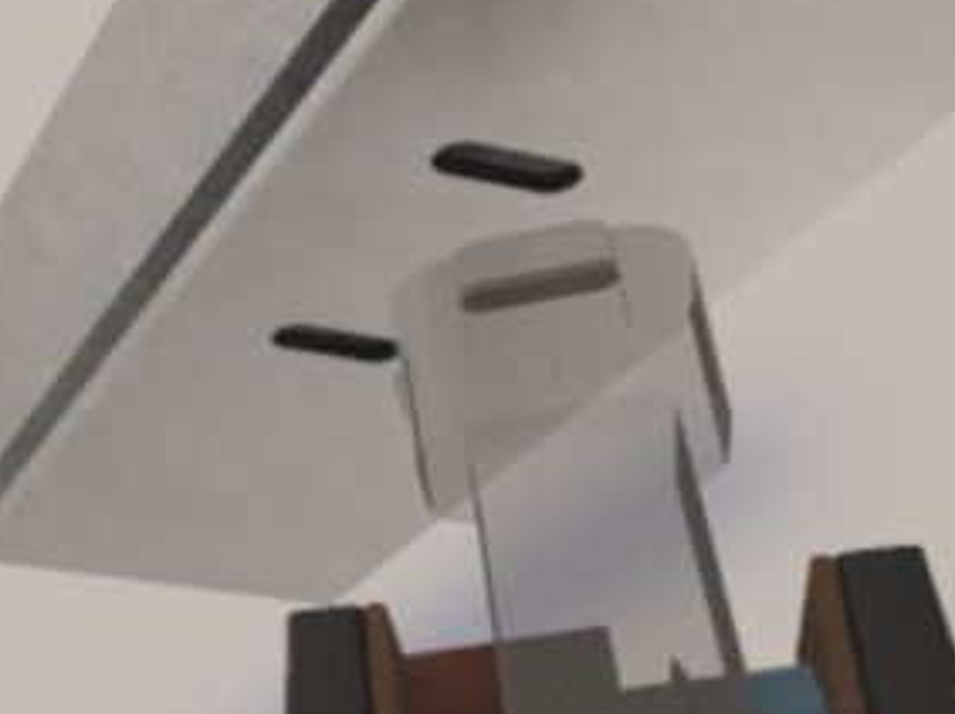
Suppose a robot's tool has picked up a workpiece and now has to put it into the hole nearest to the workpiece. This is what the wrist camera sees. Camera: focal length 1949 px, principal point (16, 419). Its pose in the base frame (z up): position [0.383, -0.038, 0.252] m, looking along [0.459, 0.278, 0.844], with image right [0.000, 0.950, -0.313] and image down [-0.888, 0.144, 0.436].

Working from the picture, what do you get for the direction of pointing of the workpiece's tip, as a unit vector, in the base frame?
[1.00, -0.04, 0.02]

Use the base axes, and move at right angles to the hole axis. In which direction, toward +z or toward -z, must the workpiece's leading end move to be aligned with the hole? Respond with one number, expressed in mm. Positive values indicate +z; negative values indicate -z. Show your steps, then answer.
Move to the right ≈ -0.9 mm, along [0.00, 0.82, -0.58]
Move further from the camera ≈ 5.7 mm, along [0.00, 0.58, 0.82]
z: -0.9 × -0.58 + 5.7 × 0.82 = 5.2 mm
So: 5.2

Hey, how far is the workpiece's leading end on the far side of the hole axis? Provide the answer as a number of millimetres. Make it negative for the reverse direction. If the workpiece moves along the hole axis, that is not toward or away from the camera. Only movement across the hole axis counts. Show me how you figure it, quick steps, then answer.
Tip at (529, 240), hole at (507, 168)
Gap along the axis ≈ 10.5 mm
Pushed straight in, it lands at (513, 126)
Its miss has a component of 40.5 px nearer to the camera
Scale that way ≈ 7.12 px/mm
Offset = 40.5 / 7.12 = 5.7 mm
So: -5.7

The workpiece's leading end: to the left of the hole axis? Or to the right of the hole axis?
Right

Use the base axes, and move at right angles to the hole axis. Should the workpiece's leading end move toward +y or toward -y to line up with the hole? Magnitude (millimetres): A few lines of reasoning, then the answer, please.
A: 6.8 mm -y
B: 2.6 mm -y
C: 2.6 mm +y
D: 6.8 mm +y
Move to the right ≈ -0.9 mm, along [0.00, 0.82, -0.58]
Move further from the camera ≈ 5.7 mm, along [0.00, 0.58, 0.82]
y: -0.9 × 0.82 + 5.7 × 0.58 = 2.6 mm
So: C

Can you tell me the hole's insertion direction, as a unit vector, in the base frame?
[1.00, 0.00, 0.00]

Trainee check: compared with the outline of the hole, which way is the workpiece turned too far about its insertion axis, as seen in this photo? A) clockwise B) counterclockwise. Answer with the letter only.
B

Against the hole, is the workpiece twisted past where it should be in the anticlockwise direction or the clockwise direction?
anticlockwise

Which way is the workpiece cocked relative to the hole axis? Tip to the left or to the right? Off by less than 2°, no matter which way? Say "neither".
Left

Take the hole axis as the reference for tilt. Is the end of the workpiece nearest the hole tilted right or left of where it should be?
left
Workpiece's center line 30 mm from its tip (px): (603, 611)
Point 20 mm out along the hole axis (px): (537, 387)
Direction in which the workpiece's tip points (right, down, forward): [-0.05, -0.88, 0.47]
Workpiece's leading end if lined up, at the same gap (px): (522, 280)
